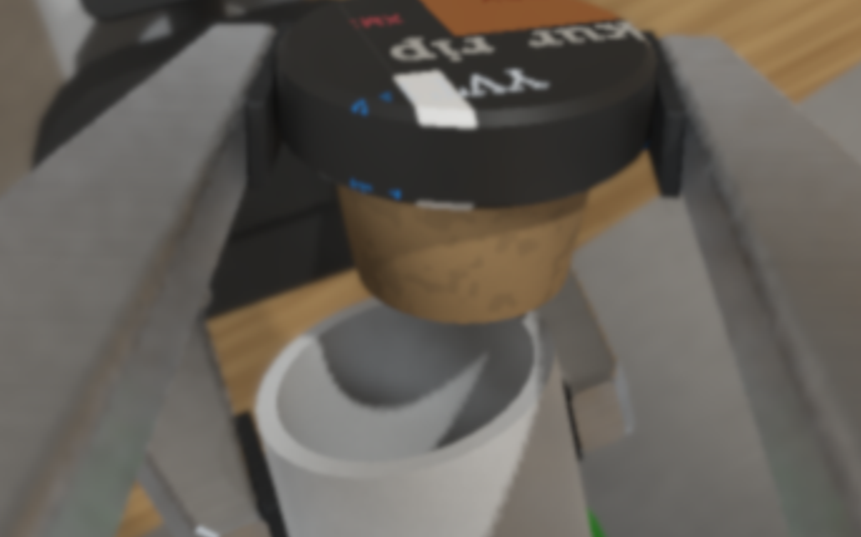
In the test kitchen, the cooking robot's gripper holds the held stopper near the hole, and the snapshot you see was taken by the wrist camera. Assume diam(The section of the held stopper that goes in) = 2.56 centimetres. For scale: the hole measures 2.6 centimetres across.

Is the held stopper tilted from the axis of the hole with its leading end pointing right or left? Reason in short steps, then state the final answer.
Leading end at [461, 263]
20 mm back along its center line: [466, 77]
If it were straight, that would be at [422, 81]
The difference has a component of 42.9 px right
At about 10.44 px/mm, that's 42.9 / 10.44 = 4.1 mm
Its rear end leans asin(4.1 / 20) = 12° that way, so its leading end points left
Final answer: left
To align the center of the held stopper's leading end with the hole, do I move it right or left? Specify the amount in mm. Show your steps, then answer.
Leading end at [461, 263], hole at [405, 370]
Gap along the axis ≈ 8.2 mm
Pushed straight in, it lands at [476, 333]
Its miss has a component of 77.7 px right
Scale that way ≈ 10.0 px/mm
Offset = 77.7 / 10.0 = 7.8 mm
Final answer: left, 7.8 mm
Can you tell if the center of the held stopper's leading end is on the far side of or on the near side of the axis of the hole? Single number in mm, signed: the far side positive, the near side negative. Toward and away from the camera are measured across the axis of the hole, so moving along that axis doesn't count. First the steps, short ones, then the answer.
Leading end at [461, 263], hole at [405, 370]
Gap along the axis ≈ 8.2 mm
Pushed straight in, it lands at [476, 333]
Its miss has a component of 19.0 px to the far side
Scale that way ≈ 5.79 px/mm
Offset = 19.0 / 5.79 = 3.3 mm
Final answer: 3.3
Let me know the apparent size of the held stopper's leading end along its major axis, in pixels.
211 px
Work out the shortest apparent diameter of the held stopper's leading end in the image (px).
110 px
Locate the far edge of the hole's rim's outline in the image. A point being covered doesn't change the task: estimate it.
[393, 301]
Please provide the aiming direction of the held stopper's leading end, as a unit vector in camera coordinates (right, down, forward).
[-0.02, 0.96, 0.28]
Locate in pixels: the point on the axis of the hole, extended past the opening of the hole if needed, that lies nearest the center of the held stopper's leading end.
[388, 299]
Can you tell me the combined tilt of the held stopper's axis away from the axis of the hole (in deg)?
12 degrees
